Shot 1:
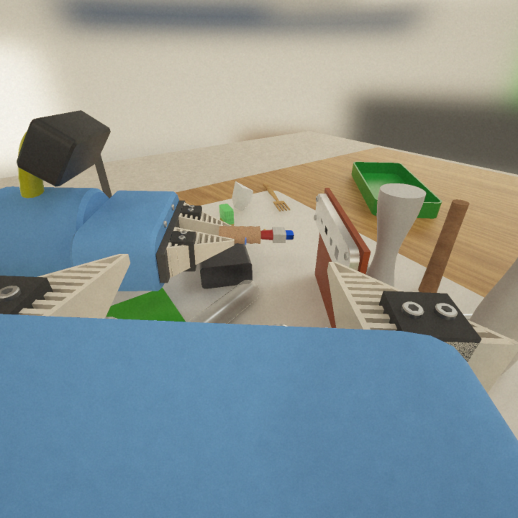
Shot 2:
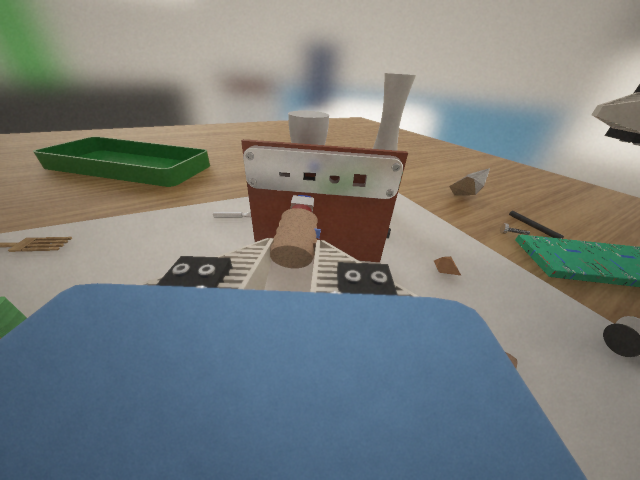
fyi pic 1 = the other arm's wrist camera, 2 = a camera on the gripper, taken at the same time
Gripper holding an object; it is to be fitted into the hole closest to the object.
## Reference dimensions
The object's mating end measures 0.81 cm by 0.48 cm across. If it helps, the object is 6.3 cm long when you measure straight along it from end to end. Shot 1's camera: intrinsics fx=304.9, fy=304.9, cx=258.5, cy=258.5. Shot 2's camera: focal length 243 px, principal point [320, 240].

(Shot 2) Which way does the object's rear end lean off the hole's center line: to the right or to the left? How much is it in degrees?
2° right
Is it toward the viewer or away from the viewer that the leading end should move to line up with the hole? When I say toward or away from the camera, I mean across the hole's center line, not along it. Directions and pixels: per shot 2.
Toward
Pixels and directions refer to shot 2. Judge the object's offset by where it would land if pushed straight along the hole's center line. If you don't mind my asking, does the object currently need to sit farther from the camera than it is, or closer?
closer
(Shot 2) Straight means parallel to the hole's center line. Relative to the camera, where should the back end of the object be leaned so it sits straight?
Away from the camera
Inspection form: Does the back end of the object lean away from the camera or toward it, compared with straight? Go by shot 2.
The back end leans 3° toward the camera.
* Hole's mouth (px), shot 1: [326, 230]
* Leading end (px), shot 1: [293, 235]
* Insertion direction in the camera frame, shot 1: [1.00, -0.02, 0.02]
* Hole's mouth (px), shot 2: [309, 176]
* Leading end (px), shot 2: [304, 198]
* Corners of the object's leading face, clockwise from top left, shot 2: [299, 194], [309, 196], [309, 201], [298, 200]
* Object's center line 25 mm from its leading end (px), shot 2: [300, 216]
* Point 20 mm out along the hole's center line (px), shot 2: [305, 187]
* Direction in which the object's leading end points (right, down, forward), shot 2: [0.04, -0.55, 0.84]
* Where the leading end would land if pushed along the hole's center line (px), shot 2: [309, 181]
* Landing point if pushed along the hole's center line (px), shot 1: [325, 234]
